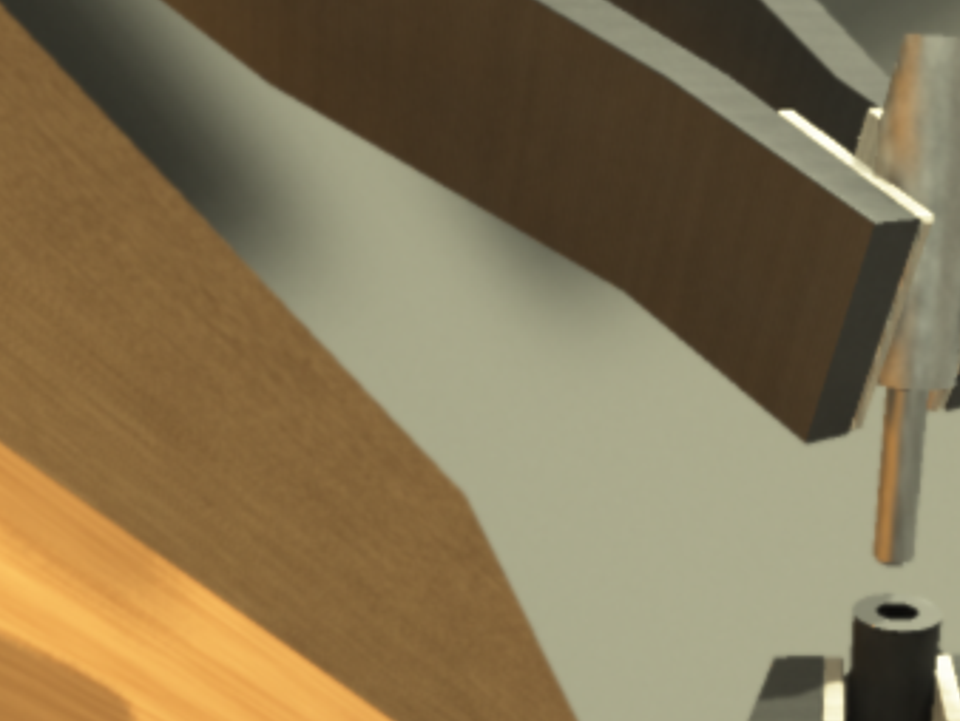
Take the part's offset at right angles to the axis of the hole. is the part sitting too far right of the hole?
no
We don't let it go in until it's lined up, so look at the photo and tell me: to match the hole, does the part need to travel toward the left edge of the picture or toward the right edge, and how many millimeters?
Toward the right edge, 0.8 mm
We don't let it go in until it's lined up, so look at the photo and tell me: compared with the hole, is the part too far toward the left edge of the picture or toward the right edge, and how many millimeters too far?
Toward the left edge, 0.8 mm
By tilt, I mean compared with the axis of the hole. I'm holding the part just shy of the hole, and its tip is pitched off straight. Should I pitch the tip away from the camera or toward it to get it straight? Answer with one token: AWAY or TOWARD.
AWAY
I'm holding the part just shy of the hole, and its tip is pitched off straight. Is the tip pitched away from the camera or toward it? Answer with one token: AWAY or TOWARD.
TOWARD
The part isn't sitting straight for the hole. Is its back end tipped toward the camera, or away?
Away
